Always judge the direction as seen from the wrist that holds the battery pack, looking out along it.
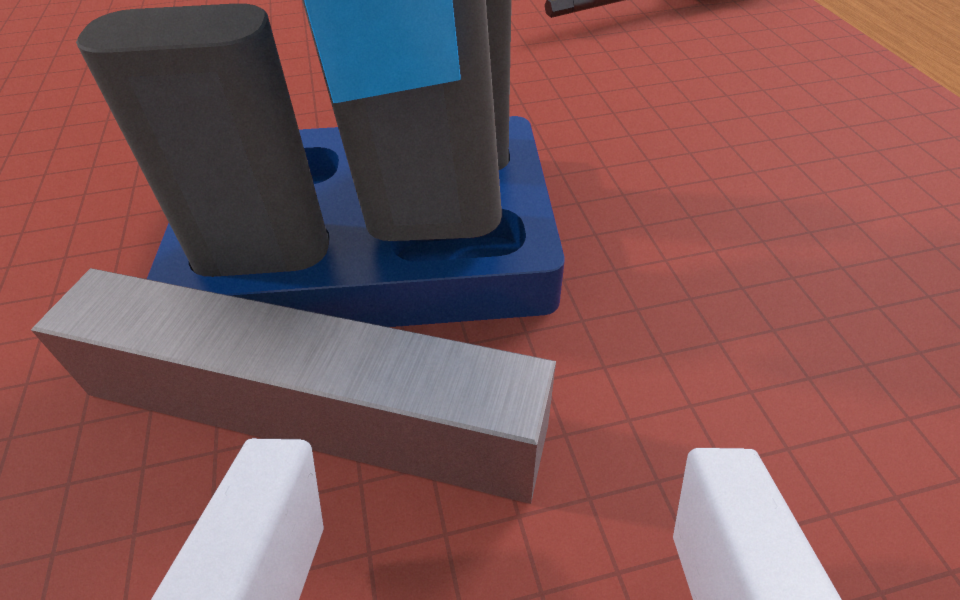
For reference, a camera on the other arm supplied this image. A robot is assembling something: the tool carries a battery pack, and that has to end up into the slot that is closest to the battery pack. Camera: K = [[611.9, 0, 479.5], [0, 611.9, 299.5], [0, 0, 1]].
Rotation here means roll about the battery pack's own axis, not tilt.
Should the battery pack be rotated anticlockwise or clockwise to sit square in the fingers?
Anticlockwise

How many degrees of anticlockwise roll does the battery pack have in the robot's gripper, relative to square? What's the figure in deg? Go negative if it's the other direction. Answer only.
-14.7
